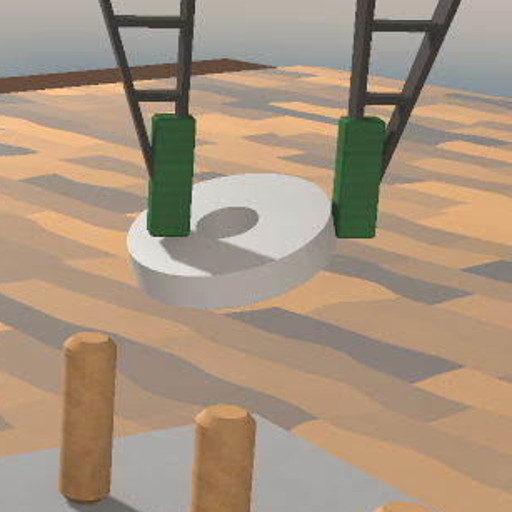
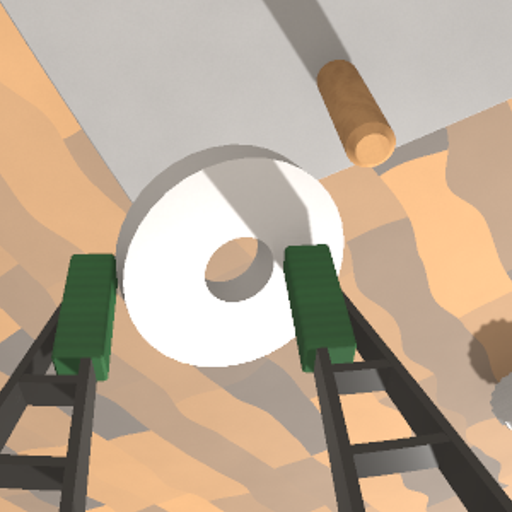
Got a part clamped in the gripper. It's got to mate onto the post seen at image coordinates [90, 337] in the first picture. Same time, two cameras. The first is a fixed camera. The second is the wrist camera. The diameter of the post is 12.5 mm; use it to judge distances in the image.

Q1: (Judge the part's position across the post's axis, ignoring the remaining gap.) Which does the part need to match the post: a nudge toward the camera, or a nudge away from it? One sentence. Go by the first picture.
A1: It needs a nudge toward the camera.
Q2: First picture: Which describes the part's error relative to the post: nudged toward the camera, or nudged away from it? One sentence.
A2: It's nudged away from the camera.
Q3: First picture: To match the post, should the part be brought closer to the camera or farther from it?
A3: Closer
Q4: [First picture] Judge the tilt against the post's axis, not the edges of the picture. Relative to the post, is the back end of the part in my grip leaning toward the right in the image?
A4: No
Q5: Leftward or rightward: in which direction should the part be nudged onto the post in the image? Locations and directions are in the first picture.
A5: Leftward
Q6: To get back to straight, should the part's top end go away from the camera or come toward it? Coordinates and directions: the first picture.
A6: Away
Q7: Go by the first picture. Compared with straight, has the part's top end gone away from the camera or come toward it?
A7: Toward
